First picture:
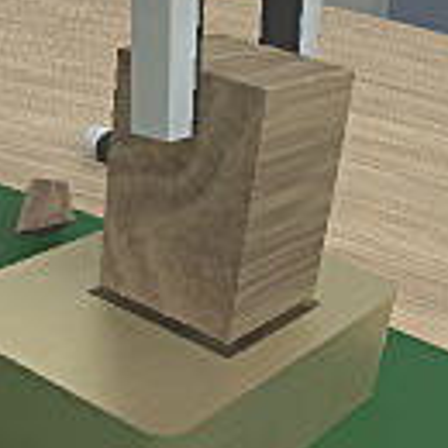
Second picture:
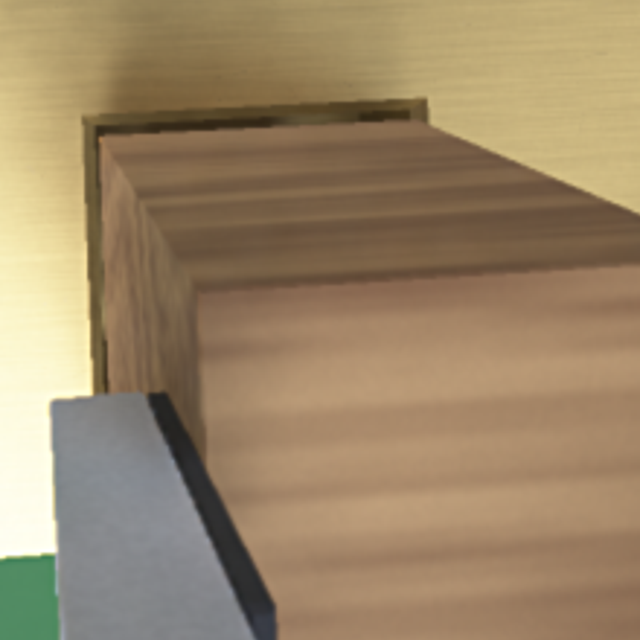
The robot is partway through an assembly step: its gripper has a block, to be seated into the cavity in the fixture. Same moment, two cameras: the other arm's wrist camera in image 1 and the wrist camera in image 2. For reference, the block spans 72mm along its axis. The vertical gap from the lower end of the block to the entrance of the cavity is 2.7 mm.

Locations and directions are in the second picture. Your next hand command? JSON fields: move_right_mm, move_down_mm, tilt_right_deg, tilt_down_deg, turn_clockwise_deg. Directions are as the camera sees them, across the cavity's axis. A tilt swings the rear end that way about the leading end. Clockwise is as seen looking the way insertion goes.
{"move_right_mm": 0.4, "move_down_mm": -0.2, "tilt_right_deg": 0, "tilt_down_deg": 0, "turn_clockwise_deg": 0}
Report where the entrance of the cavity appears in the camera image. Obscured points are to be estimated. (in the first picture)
(207, 297)
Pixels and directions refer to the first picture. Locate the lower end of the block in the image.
(208, 289)
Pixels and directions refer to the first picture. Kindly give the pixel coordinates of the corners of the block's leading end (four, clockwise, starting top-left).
(98, 284), (192, 244), (313, 295), (227, 345)
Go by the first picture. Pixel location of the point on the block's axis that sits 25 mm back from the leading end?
(219, 213)
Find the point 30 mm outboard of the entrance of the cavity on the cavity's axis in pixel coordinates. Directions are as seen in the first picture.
(220, 205)
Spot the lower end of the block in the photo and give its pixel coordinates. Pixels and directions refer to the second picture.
(264, 287)
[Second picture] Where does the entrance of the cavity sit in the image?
(262, 280)
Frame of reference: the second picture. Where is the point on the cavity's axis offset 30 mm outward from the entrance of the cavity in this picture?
(324, 353)
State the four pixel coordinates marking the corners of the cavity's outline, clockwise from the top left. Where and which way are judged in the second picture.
(95, 127), (415, 111), (423, 427), (107, 450)
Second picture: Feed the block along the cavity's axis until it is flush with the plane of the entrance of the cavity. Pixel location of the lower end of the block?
(259, 281)
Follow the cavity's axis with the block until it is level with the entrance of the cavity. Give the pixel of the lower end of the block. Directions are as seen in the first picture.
(207, 297)
